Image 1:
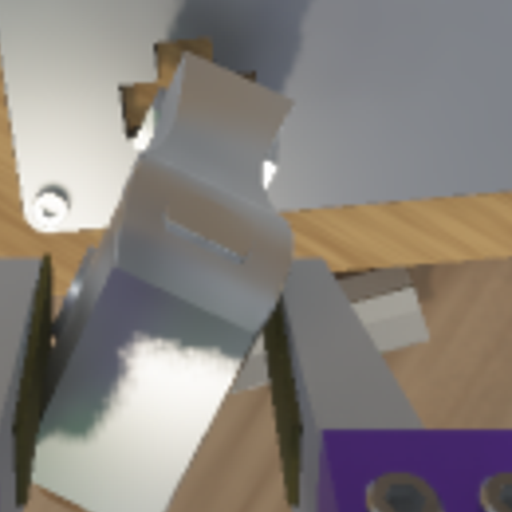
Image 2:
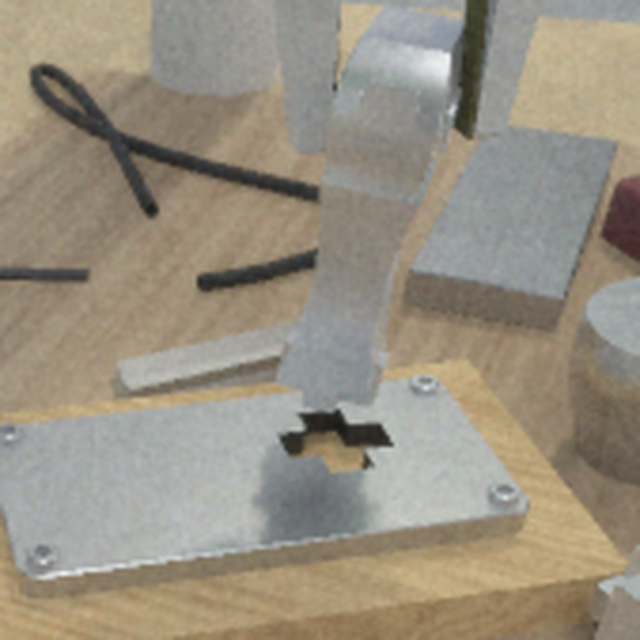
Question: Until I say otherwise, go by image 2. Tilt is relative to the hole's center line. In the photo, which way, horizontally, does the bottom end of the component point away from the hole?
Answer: Left
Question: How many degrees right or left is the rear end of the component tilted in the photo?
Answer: 6° right.
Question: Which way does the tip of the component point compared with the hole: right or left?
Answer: Left
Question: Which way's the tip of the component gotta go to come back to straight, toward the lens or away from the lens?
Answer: Away
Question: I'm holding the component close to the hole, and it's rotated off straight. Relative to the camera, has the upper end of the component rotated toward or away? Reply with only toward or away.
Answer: away
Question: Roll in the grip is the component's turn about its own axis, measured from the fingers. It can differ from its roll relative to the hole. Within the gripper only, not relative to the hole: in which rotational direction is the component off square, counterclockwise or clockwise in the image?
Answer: Clockwise
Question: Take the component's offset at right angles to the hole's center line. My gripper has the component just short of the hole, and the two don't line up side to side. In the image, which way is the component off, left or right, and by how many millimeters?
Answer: Left, 3.6 mm
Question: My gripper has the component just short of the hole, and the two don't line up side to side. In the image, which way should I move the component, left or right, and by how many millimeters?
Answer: Right, 3.6 mm
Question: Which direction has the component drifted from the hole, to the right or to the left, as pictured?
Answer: It has drifted to the left.
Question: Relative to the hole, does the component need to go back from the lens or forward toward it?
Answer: Back from the lens, 1.3 mm.
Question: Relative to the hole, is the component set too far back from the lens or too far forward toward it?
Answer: Too far forward toward the lens, 1.3 mm.
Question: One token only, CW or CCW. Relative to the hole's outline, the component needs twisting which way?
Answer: CCW
